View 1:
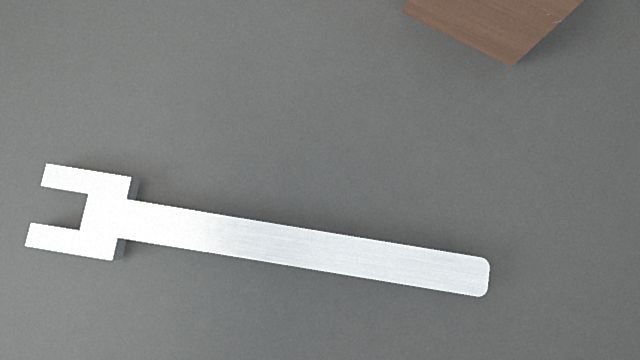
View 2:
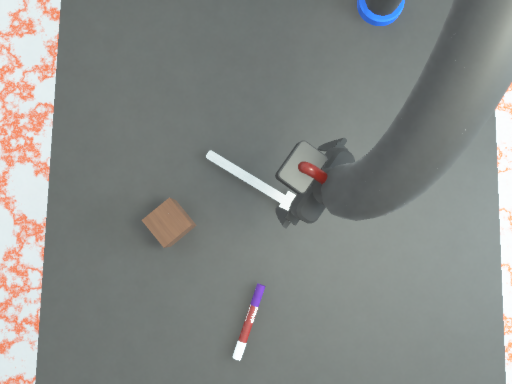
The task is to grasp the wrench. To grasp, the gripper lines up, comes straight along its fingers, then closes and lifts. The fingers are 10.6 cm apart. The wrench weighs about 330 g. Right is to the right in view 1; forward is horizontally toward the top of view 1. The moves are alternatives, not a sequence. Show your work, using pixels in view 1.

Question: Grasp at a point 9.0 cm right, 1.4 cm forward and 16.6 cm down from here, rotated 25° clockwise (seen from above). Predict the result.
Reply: Open fingertips: [237, 329] and [377, 152]
Their height above the table: 0.3 cm
Way in: clear.
The fingers overlap it by 0.9 cm from their tips.
Width at the pads: 2.4 cm
Once gripped, the pads press on it about 30° from head-on.
Weight: about 330 g
Center of mass: [241, 237]
That's more twist than the pads can resist.
Answer: It swings in the fingers, since they grip too far from its center of mass.

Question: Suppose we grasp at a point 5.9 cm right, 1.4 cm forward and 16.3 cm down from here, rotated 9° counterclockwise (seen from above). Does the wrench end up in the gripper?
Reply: Open fingertips: [233, 358] and [253, 128]
Their height above the table: 0.6 cm
Way in: clear.
The fingers overlap it by 0.6 cm from their tips.
Width at the pads: 1.7 cm
Once gripped, the pads press on it about 5° from head-on.
Weight: about 330 g
Center of mass: [241, 237]
The pads can hold that.
Answer: Yes.

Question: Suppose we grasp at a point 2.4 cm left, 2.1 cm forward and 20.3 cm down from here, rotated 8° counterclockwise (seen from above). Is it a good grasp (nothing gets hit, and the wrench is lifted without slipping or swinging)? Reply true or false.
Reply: Open fingertips: [91, 324] and [121, 134]
Their height above the table: -3.4 cm
Way in: a finger hits the table at [58, 112].
Answer: false
